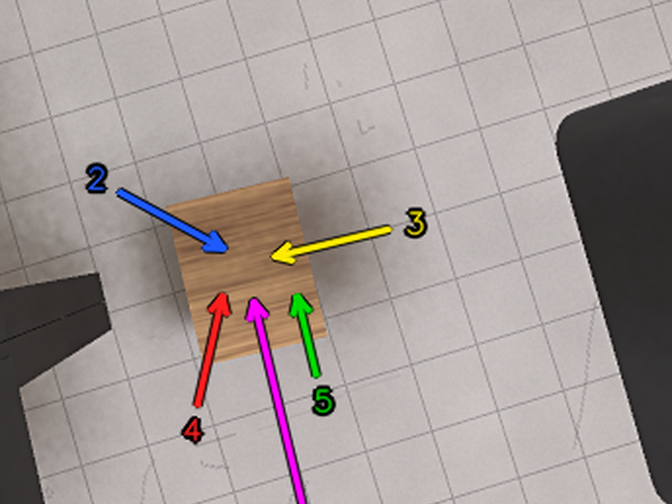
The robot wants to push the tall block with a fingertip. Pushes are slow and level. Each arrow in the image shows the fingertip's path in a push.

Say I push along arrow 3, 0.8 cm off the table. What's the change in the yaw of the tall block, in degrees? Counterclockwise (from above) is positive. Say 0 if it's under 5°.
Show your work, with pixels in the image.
The push goes from (388, 229) to (275, 256).
In the image, it goes mostly left.
The center of mass is at (245, 265).
The push's line passes through the center of mass.
Pushing left, through the center of mass, slides it with almost no turn.
Answer: 0
